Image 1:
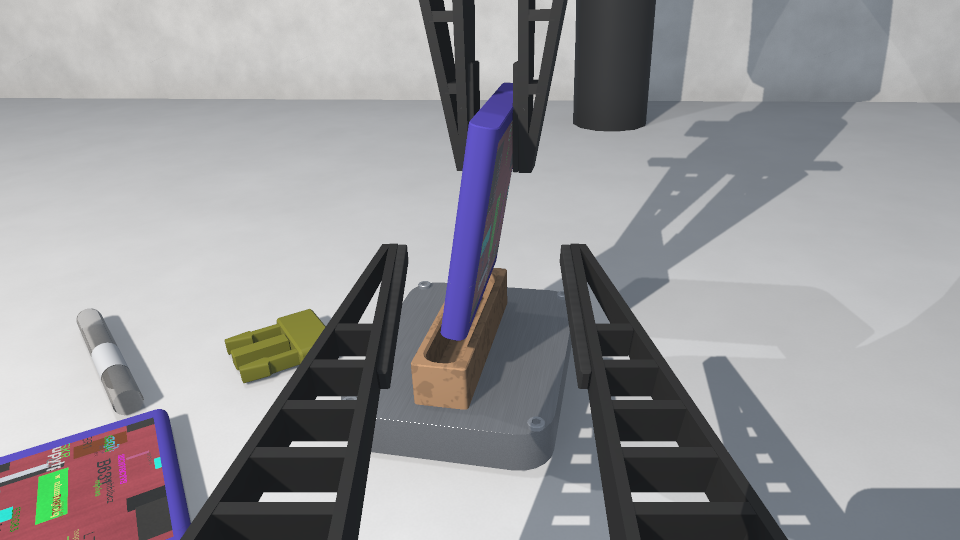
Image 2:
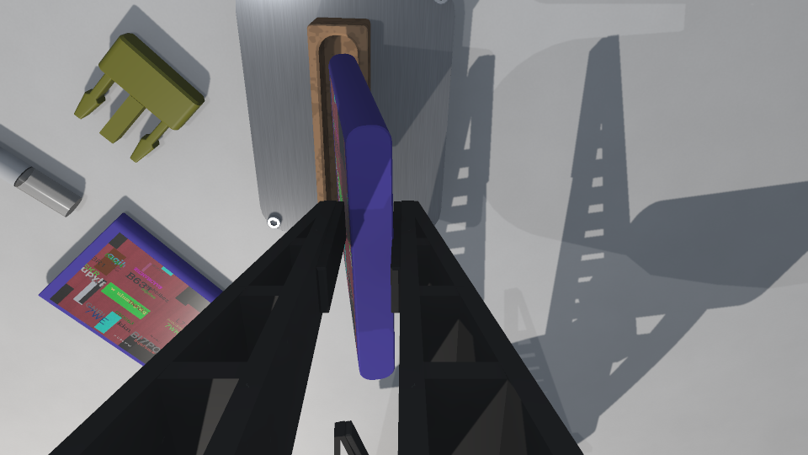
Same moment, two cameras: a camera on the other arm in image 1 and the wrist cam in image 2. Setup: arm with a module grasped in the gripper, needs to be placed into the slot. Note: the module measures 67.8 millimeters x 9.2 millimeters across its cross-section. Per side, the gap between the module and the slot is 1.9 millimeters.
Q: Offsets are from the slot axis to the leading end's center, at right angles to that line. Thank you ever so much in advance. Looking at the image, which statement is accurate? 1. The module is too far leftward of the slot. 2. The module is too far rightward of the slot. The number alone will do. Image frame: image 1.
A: 2
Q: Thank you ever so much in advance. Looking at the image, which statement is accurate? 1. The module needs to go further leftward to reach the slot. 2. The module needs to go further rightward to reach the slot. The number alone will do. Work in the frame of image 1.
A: 1
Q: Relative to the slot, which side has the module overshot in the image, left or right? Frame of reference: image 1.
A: Right
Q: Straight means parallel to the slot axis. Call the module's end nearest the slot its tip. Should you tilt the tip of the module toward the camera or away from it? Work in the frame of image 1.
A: toward
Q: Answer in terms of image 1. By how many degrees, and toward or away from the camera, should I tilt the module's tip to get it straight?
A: 2 degrees, toward the camera.
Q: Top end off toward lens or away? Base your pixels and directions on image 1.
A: toward
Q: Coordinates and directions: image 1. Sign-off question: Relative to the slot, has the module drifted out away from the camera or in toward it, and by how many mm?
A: In toward the camera, 2.7 mm
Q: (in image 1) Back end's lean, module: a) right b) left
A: a
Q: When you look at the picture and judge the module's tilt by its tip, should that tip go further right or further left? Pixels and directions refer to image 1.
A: The tip should go further right.
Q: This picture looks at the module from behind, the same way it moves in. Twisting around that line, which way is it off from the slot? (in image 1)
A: Counterclockwise.
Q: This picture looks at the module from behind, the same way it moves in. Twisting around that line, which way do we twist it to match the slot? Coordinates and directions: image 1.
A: Clockwise.
